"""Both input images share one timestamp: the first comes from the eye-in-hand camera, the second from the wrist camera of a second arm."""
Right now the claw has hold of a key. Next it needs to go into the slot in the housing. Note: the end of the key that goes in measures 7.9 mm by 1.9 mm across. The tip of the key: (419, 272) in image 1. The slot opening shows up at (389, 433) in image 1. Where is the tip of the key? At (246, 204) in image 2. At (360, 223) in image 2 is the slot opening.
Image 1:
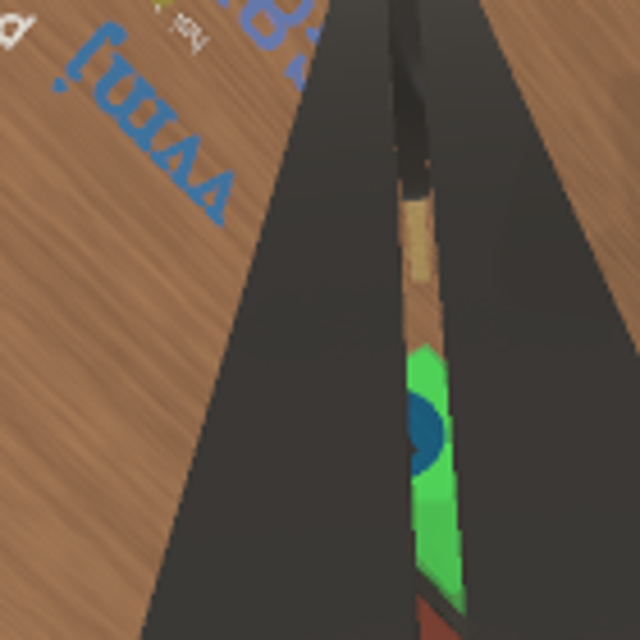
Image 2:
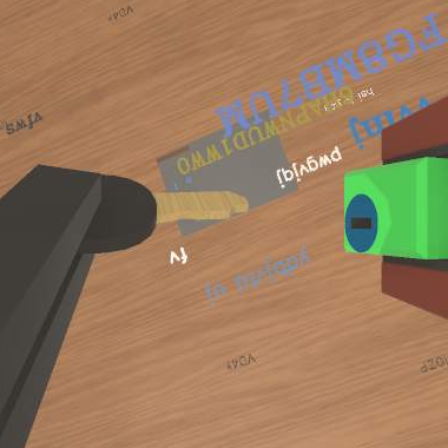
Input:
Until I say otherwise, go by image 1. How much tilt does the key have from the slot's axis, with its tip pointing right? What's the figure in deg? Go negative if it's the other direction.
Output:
3
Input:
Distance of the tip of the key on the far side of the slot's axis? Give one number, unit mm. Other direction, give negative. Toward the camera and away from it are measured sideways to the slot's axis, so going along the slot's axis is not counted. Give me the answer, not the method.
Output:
2.0
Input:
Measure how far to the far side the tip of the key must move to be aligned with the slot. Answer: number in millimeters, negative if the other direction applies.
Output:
-2.0
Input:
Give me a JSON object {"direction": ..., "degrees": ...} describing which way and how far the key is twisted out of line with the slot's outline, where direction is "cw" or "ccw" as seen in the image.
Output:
{"direction": "cw", "degrees": 36}
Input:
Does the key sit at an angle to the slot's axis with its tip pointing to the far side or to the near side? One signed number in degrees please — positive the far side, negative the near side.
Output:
1
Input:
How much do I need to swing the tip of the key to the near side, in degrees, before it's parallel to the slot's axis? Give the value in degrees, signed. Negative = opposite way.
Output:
1
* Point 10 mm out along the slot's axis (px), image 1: (389, 385)
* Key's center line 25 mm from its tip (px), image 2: (120, 209)
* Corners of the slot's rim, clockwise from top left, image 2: (350, 217), (371, 217), (371, 229), (350, 228)
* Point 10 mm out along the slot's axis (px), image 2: (323, 223)
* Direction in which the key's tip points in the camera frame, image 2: [0.91, -0.05, 0.41]
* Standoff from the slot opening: 28.8 mm
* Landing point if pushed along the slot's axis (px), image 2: (361, 206)
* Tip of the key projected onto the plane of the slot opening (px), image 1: (416, 420)
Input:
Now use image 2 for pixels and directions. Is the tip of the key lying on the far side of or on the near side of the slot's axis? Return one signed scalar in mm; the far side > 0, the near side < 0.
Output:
-0.5
